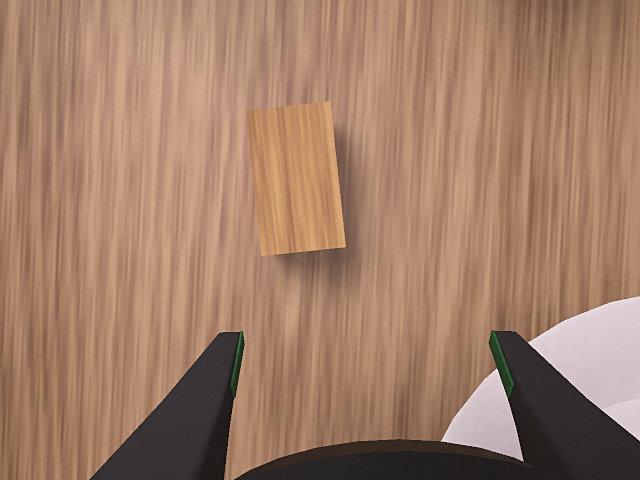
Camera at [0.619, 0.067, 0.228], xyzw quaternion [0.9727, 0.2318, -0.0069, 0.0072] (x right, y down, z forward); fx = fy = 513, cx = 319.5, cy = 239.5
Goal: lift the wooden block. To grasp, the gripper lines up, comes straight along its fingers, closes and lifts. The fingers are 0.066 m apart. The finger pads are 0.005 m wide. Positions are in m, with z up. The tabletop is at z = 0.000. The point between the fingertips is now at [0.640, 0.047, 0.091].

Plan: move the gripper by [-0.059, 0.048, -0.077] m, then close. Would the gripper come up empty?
No
